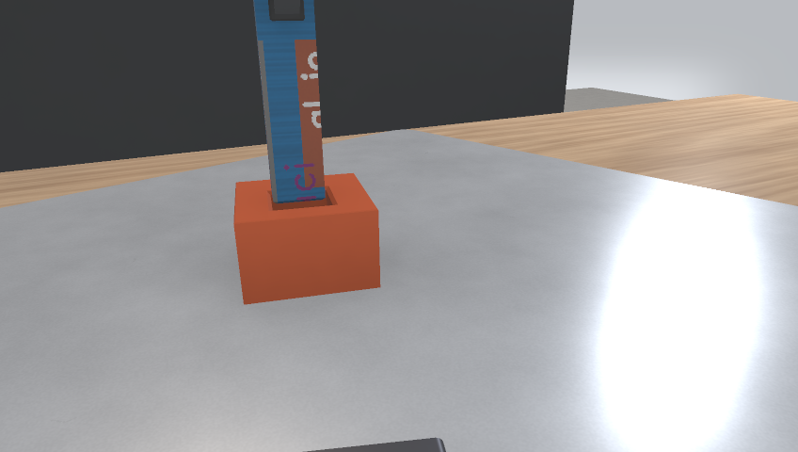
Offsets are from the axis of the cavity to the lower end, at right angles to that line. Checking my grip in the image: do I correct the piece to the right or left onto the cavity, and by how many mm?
Right, 1.0 mm
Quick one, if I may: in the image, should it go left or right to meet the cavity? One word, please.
right
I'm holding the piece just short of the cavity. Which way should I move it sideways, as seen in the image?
Right.
